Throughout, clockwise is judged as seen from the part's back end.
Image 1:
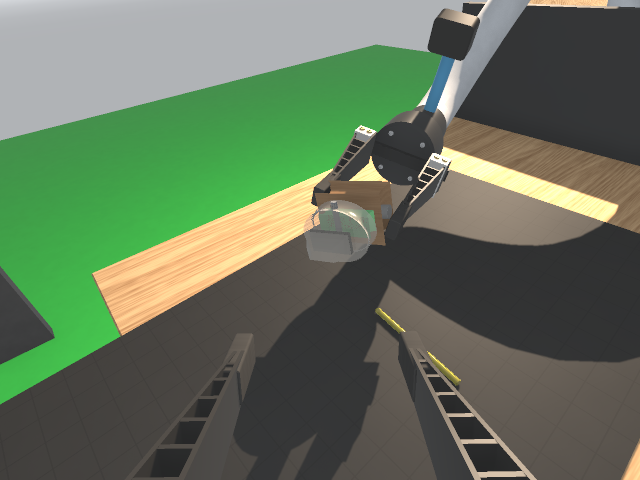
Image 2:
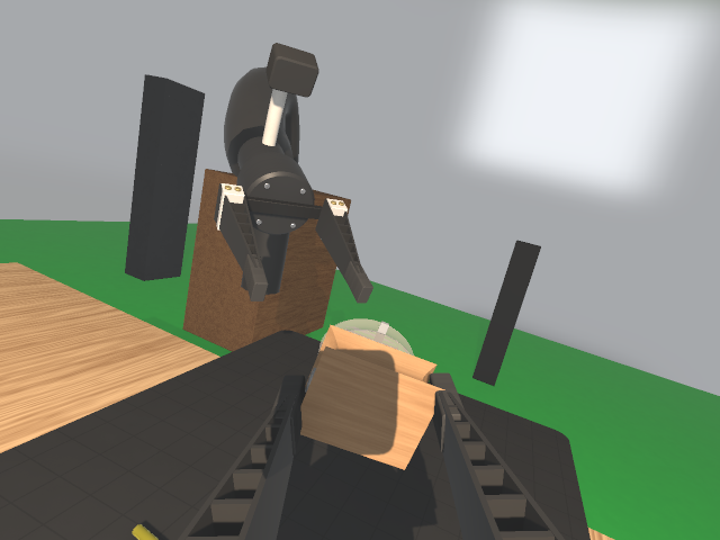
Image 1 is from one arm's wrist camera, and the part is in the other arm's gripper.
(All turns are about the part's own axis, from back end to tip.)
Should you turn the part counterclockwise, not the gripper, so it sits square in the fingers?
yes
